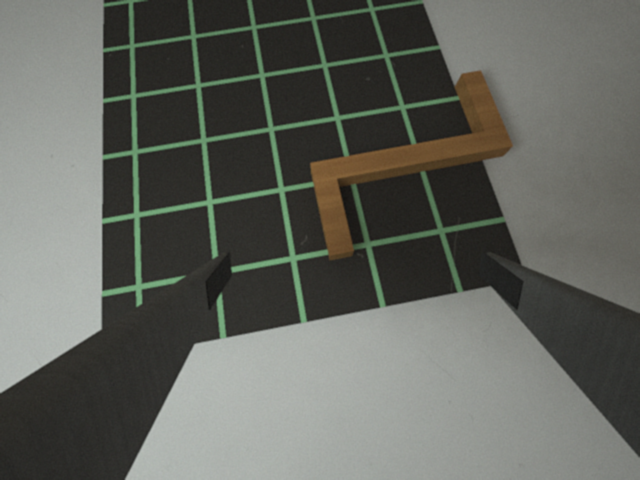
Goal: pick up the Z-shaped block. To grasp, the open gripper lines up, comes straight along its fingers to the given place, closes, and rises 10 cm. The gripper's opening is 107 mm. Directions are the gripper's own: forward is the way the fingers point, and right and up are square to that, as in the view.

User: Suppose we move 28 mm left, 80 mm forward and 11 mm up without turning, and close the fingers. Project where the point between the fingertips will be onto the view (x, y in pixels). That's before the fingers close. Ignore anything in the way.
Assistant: [300, 201]

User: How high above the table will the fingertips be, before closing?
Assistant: 10 mm

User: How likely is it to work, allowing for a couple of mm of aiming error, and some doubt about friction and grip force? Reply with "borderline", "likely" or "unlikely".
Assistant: likely

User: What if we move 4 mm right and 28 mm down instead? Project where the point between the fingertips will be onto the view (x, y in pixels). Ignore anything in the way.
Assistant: [363, 320]

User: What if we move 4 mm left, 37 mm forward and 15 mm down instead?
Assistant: [341, 263]

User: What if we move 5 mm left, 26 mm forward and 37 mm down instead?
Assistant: [340, 309]
